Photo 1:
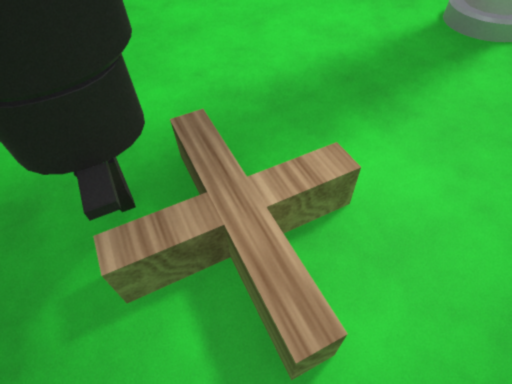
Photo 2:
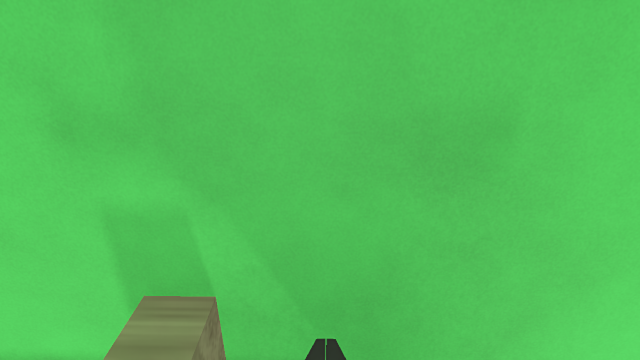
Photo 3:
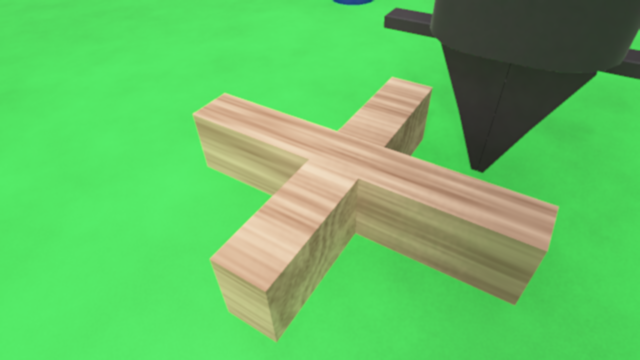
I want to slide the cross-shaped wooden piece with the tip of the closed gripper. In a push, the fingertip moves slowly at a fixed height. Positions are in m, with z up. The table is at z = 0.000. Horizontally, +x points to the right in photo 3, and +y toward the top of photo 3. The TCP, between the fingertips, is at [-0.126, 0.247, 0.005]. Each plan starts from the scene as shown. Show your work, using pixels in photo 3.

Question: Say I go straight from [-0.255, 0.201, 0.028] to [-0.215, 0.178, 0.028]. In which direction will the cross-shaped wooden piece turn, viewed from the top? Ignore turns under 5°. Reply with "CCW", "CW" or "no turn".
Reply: Center of mass: [346, 182]
Path: [194, 208] to [294, 253]
Looking along the push, its line passes 0.051 m right of the center of mass.
Pushing on the right turns it counterclockwise.
Answer: CCW

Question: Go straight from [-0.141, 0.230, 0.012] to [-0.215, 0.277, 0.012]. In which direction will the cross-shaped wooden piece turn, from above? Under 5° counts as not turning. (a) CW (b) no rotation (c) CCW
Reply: Center of mass: [346, 182]
Path: [460, 180] to [304, 126]
Looking along the push, its line passes 0.032 m right of the center of mass.
Pushing on the right turns it counterclockwise.
Answer: c

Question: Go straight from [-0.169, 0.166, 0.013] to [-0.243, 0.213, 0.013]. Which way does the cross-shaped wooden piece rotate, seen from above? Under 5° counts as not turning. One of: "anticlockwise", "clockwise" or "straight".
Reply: Center of mass: [346, 182]
Path: [428, 305] to [236, 210]
Looking along the push, its line passes 0.037 m left of the center of mass.
Pushing on the left turns it clockwise.
Answer: clockwise

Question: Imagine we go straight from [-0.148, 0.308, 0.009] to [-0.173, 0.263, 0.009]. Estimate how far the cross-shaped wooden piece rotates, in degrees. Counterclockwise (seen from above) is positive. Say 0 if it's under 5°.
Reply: Center of mass: [346, 182]
Path: [415, 100] to [382, 145]
The line of the push goes through the center of mass.
That leaves almost no lever to turn it.
Answer: 0

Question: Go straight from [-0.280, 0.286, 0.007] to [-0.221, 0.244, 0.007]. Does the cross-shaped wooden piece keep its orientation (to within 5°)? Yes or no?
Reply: Center of mass: [346, 182]
Path: [195, 128] to [292, 172]
The line of the push goes through the center of mass.
That leaves almost no lever to turn it.
Answer: Yes
